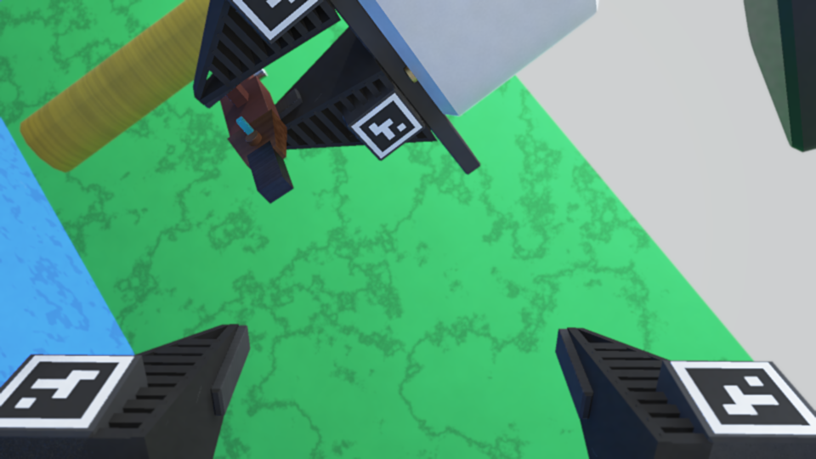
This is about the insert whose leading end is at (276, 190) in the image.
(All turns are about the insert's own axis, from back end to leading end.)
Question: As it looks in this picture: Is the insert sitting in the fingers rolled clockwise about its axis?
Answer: yes
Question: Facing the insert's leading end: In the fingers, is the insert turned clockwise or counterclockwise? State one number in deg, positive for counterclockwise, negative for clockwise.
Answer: -6
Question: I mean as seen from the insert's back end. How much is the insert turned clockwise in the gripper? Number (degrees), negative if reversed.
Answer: -6
